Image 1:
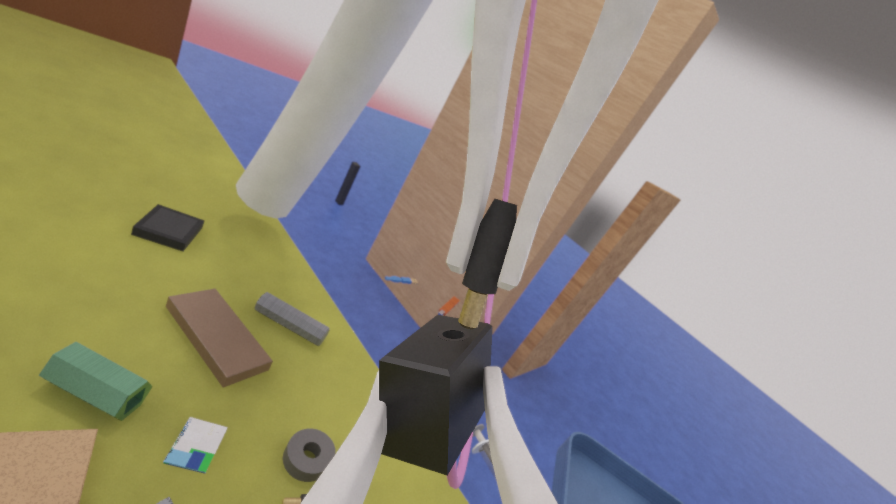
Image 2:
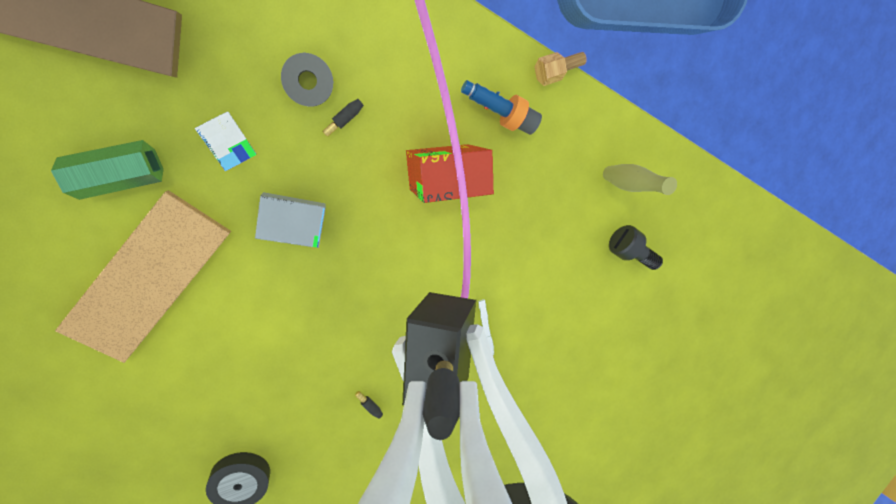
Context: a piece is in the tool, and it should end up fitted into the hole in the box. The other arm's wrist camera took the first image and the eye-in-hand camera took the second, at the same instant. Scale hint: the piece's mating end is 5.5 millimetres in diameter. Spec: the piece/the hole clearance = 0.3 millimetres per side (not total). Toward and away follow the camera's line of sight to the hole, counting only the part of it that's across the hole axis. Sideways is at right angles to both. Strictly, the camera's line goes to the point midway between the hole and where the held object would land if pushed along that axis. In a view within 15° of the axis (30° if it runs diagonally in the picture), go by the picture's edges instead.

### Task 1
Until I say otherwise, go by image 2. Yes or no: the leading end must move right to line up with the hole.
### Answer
No
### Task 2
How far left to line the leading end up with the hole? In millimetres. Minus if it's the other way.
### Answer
3.2
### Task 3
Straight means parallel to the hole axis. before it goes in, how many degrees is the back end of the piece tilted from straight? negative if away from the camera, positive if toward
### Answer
+12°
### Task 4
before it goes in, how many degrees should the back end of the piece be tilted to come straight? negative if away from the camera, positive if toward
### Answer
-12°
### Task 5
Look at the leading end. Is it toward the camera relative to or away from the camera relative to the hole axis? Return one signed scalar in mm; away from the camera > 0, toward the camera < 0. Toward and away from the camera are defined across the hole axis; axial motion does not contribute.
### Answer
-1.8
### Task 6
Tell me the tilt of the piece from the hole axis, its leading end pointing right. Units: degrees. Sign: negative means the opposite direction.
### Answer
-9
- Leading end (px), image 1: [467, 326]
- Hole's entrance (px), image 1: [453, 334]
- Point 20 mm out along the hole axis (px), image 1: [455, 263]
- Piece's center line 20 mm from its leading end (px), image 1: [488, 255]
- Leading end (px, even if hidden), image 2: [444, 367]
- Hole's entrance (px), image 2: [435, 362]
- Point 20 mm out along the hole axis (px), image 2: [416, 397]
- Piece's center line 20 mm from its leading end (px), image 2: [442, 398]
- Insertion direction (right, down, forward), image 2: [0.25, -0.25, 0.93]
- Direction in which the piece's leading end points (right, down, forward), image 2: [0.02, -0.13, 0.99]
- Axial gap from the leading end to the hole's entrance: 2.9 mm
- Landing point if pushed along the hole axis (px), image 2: [446, 363]
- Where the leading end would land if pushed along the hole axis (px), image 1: [466, 336]
